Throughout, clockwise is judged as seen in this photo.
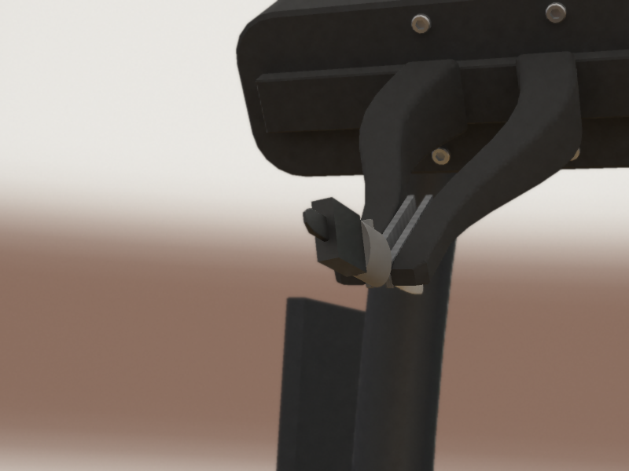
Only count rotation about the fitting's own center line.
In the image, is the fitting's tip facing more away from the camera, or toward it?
Toward
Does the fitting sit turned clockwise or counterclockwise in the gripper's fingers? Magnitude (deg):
11.2° counterclockwise
